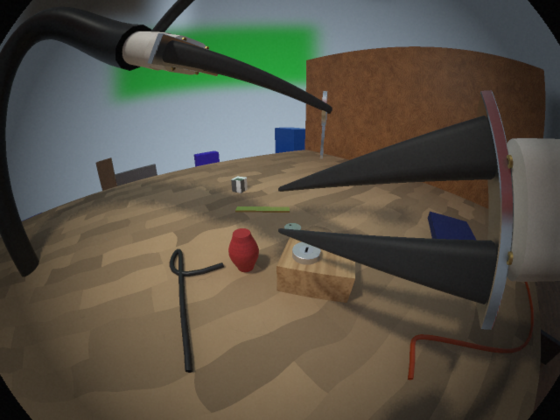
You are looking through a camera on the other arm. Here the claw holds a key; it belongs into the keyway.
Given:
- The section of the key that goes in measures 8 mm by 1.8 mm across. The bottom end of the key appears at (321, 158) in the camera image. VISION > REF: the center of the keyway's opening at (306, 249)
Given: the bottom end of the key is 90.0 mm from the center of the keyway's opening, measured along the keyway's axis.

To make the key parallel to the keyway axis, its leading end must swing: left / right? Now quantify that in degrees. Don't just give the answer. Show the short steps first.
Leading end at (321, 158)
30 mm back along its center line: (324, 118)
If it were straight, that would be at (323, 117)
The difference has a component of 1.2 px right
At about 1.41 px/mm, that's 1.2 / 1.41 = 0.9 mm
Its top leans asin(0.9 / 30) = 2° that way, so its leading end points left
Answer: Right, 2°
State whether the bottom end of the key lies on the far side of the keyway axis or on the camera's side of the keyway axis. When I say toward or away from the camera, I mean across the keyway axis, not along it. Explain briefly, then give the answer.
Leading end at (321, 158), keyway at (306, 249)
Gap along the axis ≈ 90.0 mm
Pushed straight in, it lands at (312, 256)
Its miss has a component of 6.1 px towards the camera
Scale that way ≈ 0.65 px/mm
Offset = 6.1 / 0.65 = 9.4 mm
Answer: Camera's side
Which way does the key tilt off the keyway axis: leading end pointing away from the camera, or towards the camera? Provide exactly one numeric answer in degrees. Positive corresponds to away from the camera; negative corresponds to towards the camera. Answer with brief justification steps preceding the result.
If it were straight, the key would be seen about 79° from end-on
It's seen about 81° from end-on
Its top leans 81 - 79 = 2° away from the camera, so its leading end points towards the camera
Answer: -2
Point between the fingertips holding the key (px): (331, 111)
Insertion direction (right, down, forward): [0.00, 0.90, 0.44]
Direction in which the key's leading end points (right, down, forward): [-0.04, 0.91, 0.41]
